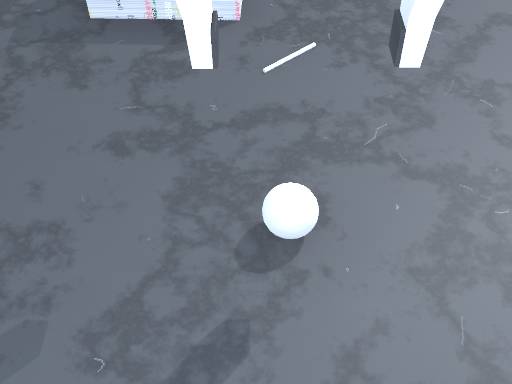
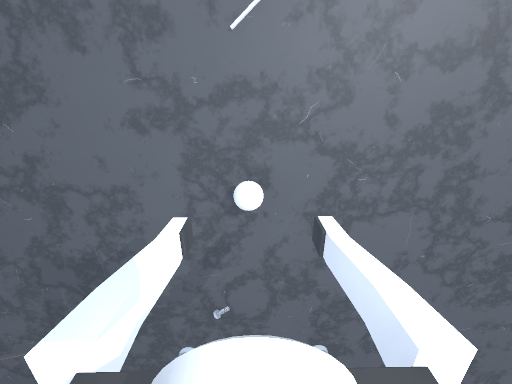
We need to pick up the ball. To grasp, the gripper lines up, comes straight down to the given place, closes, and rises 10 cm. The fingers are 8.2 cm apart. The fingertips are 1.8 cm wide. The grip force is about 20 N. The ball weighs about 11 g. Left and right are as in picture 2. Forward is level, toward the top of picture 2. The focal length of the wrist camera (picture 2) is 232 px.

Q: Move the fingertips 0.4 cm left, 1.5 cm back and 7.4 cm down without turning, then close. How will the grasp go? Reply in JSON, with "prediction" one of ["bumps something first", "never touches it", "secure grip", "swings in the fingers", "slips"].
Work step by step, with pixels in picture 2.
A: Open fingertips: (207, 204) and (289, 204)
Their height above the table: 3.7 cm
Way in: clear.
Between the pads: nothing. They close 0.4 cm short of it.
Answer: {"prediction": "never touches it"}
